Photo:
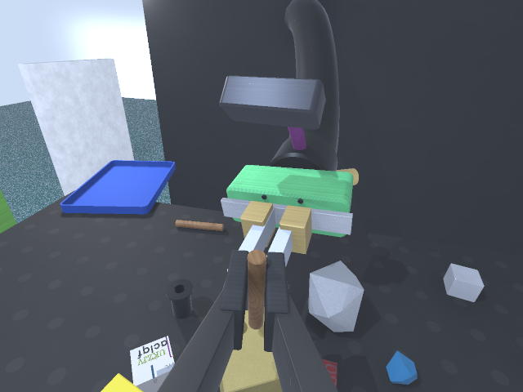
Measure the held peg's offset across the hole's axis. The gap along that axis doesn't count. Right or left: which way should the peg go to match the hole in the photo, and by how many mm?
Left, 10.5 mm

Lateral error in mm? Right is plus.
10.5 mm

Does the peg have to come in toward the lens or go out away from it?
out

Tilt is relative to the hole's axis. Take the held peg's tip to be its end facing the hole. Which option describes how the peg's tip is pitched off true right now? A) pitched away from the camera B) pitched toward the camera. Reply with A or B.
A

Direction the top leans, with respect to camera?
Toward the camera.
